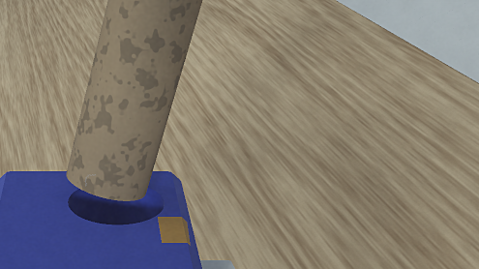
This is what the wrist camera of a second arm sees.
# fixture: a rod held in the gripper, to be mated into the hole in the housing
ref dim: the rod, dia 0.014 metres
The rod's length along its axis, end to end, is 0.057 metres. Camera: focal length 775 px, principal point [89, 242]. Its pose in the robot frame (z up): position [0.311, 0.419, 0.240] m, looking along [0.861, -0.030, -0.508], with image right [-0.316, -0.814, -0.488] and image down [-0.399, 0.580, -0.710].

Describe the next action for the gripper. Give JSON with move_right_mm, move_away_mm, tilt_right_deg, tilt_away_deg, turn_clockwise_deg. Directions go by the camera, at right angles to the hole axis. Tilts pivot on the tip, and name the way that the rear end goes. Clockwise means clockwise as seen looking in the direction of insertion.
{"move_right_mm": 1.7, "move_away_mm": -0.9, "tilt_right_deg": -13, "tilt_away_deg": -4, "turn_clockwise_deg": 0}
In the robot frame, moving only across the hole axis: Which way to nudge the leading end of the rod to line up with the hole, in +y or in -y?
-y
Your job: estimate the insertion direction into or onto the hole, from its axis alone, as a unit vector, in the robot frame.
[0.08, 0.49, -0.87]
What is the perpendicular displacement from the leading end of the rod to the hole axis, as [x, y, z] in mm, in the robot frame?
[-1.4, -1.1, -0.7]
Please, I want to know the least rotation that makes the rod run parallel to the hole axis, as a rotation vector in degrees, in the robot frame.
[-14, 1, -1]
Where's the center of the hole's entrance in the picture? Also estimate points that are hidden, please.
[116, 202]
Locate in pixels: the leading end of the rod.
[106, 182]
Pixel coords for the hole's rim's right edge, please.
[164, 202]
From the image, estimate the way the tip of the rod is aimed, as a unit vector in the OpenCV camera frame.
[-0.23, 0.87, 0.43]
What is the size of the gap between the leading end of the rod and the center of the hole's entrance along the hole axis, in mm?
3.2
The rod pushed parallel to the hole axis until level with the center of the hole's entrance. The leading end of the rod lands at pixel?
[106, 199]
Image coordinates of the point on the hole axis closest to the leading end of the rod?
[116, 185]
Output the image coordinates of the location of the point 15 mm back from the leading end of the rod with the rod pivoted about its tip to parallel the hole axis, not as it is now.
[107, 98]
